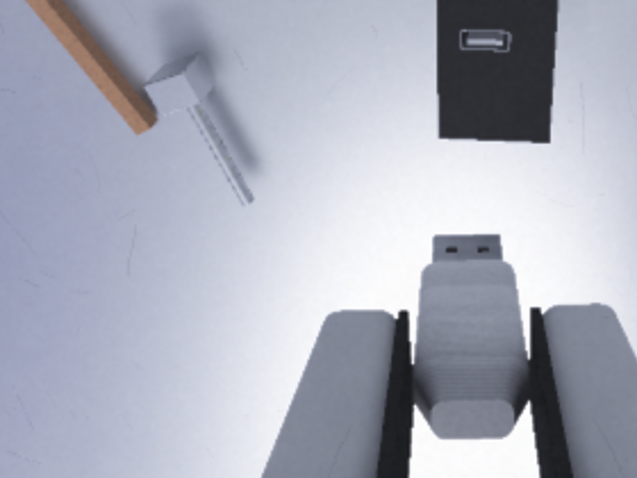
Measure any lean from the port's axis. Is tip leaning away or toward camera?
away
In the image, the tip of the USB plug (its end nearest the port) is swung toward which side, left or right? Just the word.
left
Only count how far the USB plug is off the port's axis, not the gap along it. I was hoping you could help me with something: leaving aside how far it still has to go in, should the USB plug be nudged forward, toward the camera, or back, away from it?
forward
